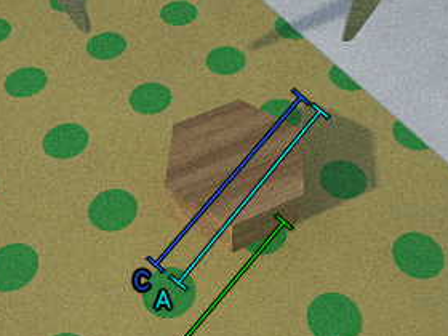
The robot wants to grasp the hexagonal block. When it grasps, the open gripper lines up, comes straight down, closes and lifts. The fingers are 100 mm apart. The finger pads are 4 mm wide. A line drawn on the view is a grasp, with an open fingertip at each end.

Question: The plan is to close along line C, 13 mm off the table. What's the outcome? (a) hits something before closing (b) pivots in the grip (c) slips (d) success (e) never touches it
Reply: d
